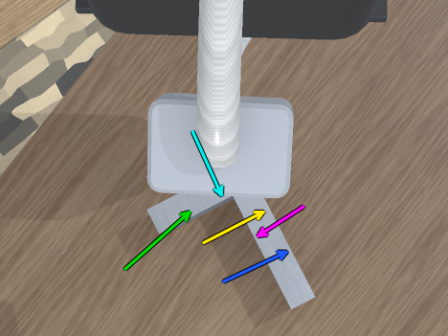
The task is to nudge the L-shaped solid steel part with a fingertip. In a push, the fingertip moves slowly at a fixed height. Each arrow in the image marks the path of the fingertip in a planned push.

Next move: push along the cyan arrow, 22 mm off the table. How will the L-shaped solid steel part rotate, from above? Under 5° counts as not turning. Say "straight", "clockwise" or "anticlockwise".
straight
